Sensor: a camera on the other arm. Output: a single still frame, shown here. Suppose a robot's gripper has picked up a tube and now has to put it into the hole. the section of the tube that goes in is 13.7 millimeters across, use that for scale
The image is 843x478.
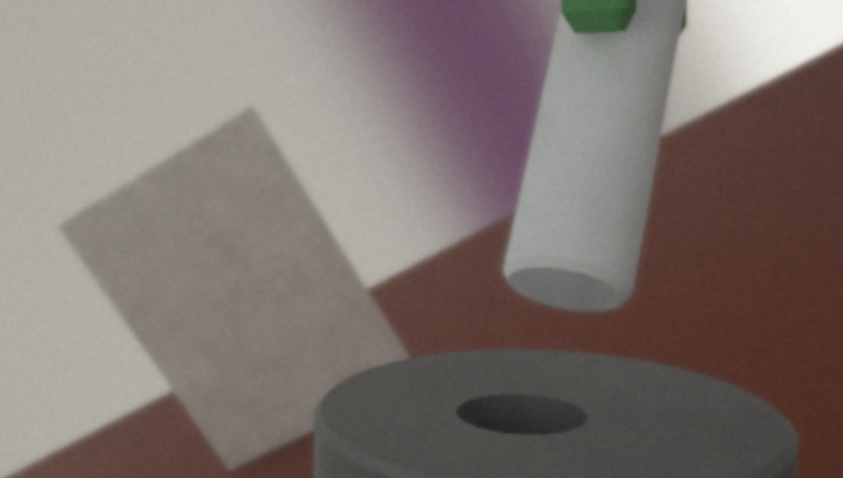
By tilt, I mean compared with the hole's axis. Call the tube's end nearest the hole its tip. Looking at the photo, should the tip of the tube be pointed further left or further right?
It should be pointed further right.

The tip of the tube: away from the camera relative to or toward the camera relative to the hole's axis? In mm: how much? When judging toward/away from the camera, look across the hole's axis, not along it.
toward, 1.0 mm

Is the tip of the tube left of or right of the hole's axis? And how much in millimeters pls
right, 4.1 mm

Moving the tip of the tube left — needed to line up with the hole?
yes

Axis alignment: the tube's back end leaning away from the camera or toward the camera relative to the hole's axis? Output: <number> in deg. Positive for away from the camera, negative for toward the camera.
30

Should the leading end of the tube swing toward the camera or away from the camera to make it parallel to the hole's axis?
away

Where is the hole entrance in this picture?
[521, 413]

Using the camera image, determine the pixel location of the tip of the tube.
[565, 290]

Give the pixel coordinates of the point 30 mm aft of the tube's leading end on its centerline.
[614, 47]

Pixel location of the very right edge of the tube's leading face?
[623, 300]

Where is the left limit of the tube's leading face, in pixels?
[507, 280]

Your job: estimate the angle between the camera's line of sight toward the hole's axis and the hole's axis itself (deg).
72 degrees

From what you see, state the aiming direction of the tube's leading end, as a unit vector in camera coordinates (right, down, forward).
[-0.24, 0.93, -0.27]

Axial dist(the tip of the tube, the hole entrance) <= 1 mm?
no

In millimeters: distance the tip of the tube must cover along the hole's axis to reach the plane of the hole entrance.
14.2 mm

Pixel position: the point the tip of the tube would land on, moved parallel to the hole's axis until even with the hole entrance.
[559, 418]
